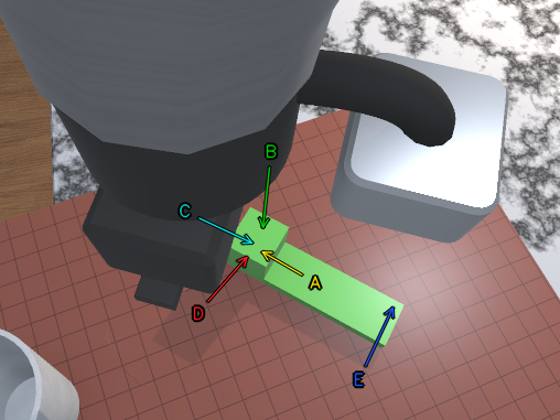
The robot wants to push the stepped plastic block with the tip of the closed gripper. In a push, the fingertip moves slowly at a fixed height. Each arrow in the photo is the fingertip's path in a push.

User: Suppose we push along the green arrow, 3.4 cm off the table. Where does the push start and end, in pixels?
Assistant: From (269, 166) to (263, 227)

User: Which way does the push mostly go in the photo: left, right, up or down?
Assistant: down

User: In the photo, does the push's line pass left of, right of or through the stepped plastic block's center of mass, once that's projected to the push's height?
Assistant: Left of it

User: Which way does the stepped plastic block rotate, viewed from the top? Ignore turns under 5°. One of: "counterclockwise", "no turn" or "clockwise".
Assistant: counterclockwise
